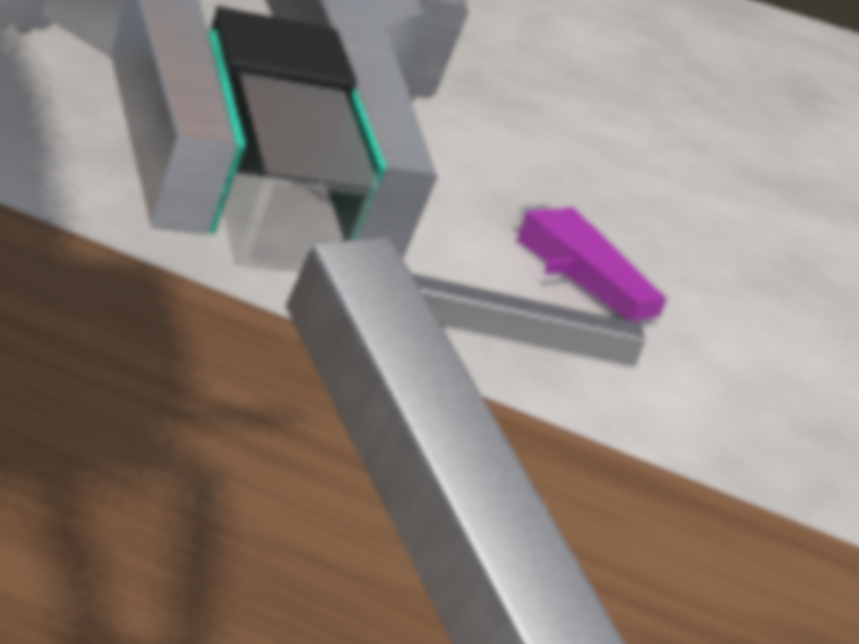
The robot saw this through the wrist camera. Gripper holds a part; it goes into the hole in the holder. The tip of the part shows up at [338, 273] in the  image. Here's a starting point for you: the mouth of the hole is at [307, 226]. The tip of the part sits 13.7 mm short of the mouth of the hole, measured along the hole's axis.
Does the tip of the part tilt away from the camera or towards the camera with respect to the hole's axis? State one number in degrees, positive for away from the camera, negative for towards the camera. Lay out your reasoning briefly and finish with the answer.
Tip at [338, 273]
30 mm back along its center line: [462, 504]
If it were straight, that would be at [403, 483]
The difference has a component of 48.9 px away from the camera
At about 6.87 px/mm, that's 48.9 / 6.87 = 7.1 mm
Its tail end leans asin(7.1 / 30) = 14° that way, so its tip points towards the camera
=> -14
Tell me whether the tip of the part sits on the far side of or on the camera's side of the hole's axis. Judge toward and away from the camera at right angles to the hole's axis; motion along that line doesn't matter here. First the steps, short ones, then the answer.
Tip at [338, 273], hole at [307, 226]
Gap along the axis ≈ 13.7 mm
Pushed straight in, it lands at [315, 197]
Its miss has a component of 25.6 px towards the camera
Scale that way ≈ 6.75 px/mm
Offset = 25.6 / 6.75 = 3.8 mm
=> camera's side
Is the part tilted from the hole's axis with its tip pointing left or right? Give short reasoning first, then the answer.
Tip at [338, 273]
30 mm back along its center line: [462, 504]
If it were straight, that would be at [403, 483]
The difference has a component of 52.3 px right
At about 10.88 px/mm, that's 52.3 / 10.88 = 4.8 mm
Its tail end leans asin(4.8 / 30) = 9° that way, so its tip points left
=> left
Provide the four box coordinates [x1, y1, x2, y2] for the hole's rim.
[248, 183, 365, 268]
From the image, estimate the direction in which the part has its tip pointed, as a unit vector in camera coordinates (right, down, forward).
[-0.47, -0.69, 0.55]
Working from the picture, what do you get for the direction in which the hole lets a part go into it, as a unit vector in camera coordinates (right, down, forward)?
[-0.30, -0.58, 0.75]
